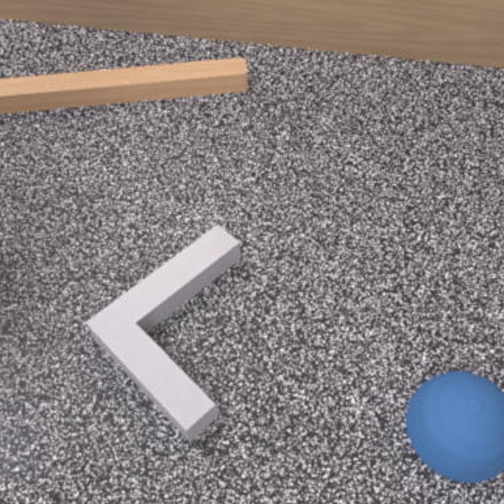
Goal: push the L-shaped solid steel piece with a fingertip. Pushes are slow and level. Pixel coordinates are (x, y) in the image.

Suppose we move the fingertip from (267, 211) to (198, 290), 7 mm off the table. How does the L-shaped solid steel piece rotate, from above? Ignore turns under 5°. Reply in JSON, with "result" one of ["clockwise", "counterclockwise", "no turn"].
{"result": "no turn"}
